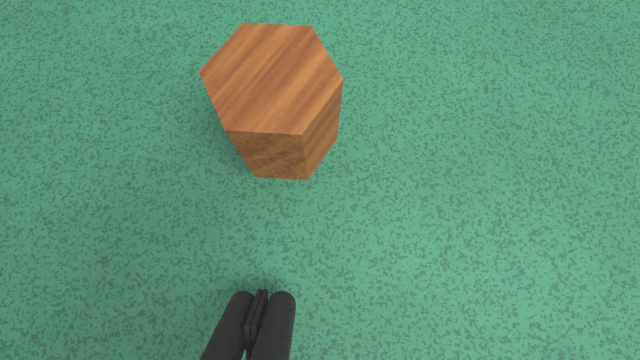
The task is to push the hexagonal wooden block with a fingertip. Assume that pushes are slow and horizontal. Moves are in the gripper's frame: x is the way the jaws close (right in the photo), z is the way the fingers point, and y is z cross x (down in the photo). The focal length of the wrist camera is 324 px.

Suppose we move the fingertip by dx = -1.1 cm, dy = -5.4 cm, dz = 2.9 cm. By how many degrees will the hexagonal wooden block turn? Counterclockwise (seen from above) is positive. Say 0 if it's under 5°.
-33

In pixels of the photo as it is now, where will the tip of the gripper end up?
(243, 125)

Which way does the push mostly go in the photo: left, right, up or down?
up

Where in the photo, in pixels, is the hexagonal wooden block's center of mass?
(279, 111)

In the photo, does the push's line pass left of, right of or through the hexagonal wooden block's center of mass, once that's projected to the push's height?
Left of it

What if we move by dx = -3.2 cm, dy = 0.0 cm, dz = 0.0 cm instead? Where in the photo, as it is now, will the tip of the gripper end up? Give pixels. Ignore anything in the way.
(158, 303)
